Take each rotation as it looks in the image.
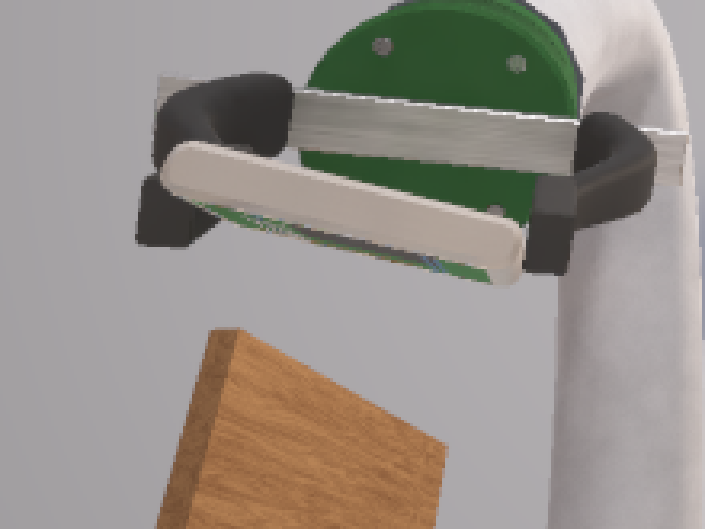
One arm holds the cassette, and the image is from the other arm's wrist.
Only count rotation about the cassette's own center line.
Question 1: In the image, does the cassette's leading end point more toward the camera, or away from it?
toward
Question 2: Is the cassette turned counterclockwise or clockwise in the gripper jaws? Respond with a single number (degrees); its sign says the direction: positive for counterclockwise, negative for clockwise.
-10
